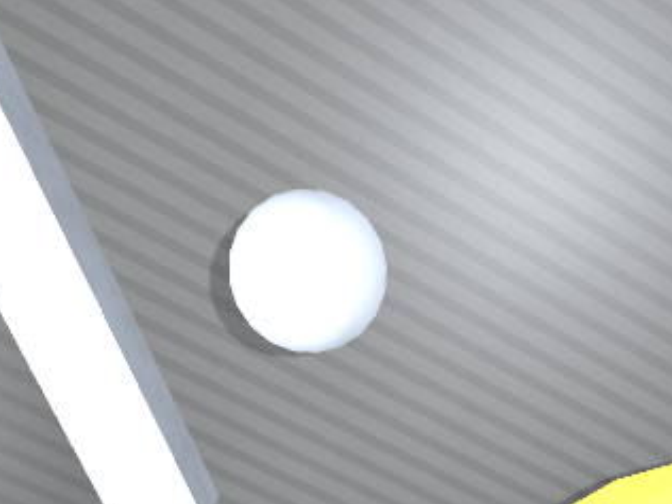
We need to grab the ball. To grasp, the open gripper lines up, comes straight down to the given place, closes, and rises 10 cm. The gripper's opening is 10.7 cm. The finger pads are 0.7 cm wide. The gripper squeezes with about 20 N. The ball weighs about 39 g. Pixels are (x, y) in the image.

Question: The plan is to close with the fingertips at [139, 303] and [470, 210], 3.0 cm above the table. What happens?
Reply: It's held firmly, and lifts cleanly.
